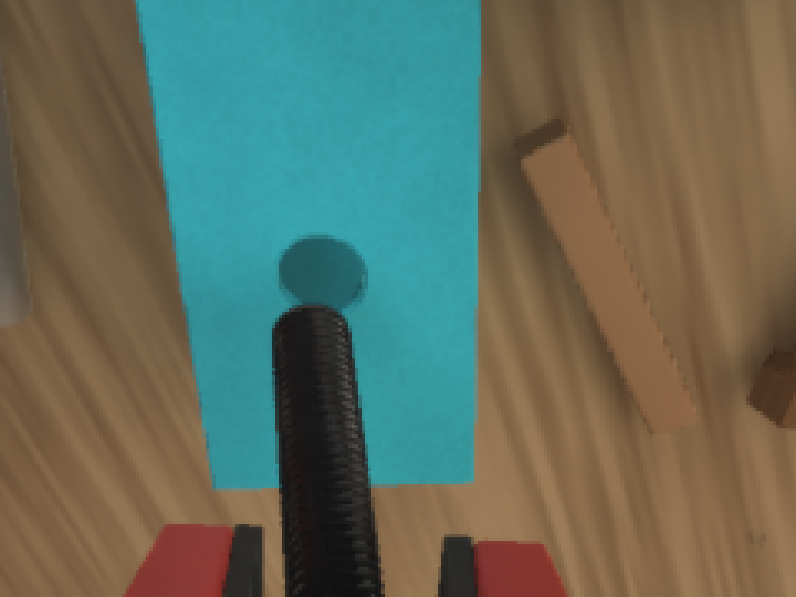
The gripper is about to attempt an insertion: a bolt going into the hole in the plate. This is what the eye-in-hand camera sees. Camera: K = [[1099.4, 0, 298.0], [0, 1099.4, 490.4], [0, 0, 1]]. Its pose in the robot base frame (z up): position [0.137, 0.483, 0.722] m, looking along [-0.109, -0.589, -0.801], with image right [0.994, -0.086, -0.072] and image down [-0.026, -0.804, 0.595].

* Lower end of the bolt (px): (310, 332)
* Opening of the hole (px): (319, 279)
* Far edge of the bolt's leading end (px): (305, 362)
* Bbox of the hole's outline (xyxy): [276, 239, 362, 318]
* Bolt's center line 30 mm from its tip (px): (332, 574)
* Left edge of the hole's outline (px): (276, 273)
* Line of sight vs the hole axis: 25.9 degrees
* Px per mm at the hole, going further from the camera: 8.3
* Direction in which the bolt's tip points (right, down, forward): [-0.05, -0.74, 0.67]
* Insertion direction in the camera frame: [0.07, -0.59, 0.80]
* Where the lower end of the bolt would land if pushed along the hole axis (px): (319, 266)
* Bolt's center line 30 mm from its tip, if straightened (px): (285, 521)

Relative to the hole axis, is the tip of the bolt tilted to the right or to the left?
Left

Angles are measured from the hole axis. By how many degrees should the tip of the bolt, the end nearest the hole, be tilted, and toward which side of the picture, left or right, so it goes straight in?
8.2° to the right

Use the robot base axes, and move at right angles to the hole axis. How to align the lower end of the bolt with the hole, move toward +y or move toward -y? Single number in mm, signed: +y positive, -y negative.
-1.5

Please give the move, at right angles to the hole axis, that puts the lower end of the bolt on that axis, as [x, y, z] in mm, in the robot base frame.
[-0.1, -1.5, 0.0]

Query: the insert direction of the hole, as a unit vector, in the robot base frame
[0.00, 0.00, -1.00]

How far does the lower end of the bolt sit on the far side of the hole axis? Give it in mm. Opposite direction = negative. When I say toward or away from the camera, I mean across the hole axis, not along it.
-1.5

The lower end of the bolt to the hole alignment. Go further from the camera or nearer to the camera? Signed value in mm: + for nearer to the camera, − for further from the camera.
-1.5

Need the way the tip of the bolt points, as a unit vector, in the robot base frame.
[-0.11, 0.20, -0.97]

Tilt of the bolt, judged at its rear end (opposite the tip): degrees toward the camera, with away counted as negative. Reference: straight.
-10.5°
